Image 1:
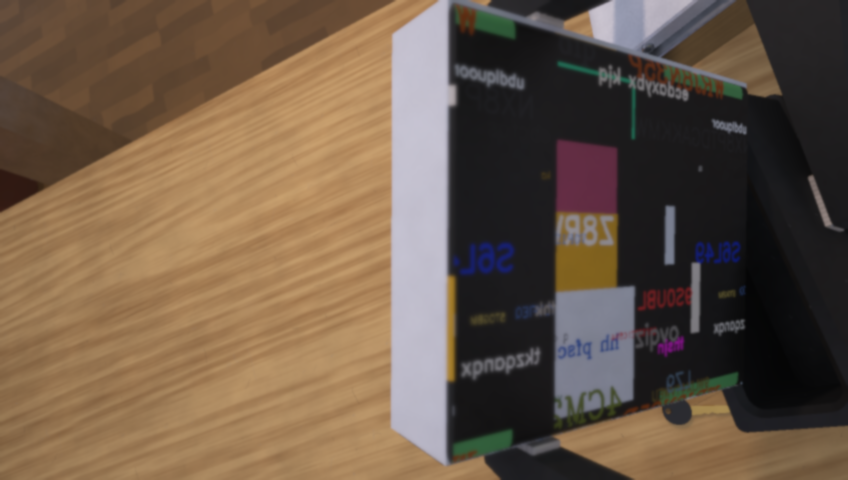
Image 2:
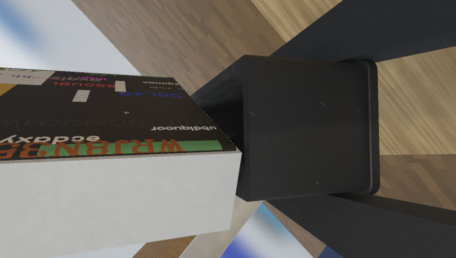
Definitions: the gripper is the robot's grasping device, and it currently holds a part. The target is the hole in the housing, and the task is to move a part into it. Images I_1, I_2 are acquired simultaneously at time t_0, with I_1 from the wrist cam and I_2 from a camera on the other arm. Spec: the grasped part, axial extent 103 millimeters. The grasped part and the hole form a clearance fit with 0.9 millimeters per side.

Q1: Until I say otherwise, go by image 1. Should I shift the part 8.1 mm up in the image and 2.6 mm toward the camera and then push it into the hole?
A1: Not yet. That move goes the wrong way. Swing the part's back end 3° down in the image, pivoting on its leading end. Roll it 22° counterclockwise, as seen from its back end. Move the part 8.1 mm down in the image and 2.6 mm toward the camera. Then guide it straight in.

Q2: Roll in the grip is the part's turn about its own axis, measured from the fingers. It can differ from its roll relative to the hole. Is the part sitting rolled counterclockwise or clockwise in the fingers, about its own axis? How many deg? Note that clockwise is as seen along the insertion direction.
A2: 0°
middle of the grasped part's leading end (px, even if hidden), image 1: (706, 236)
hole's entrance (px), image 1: (729, 259)
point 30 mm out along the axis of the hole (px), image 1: (673, 268)
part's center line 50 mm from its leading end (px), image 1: (595, 235)
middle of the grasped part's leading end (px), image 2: (192, 129)
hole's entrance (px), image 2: (202, 131)
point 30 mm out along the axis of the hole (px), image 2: (126, 132)
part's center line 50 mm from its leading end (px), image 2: (37, 130)
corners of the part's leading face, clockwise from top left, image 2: (174, 78), (240, 152), (229, 228), (171, 119)
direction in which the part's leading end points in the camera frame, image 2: [0.93, -0.01, 0.37]
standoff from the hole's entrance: 5.8 mm
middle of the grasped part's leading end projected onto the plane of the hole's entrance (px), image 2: (207, 129)
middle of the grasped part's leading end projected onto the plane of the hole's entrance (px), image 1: (716, 235)

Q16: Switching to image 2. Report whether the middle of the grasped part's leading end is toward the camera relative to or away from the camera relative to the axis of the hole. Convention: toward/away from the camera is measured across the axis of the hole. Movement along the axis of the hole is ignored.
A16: toward

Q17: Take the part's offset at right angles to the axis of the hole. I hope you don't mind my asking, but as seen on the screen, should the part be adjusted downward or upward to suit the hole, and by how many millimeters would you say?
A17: Downward, 0.8 mm

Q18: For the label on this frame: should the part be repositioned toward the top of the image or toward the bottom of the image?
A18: Bottom
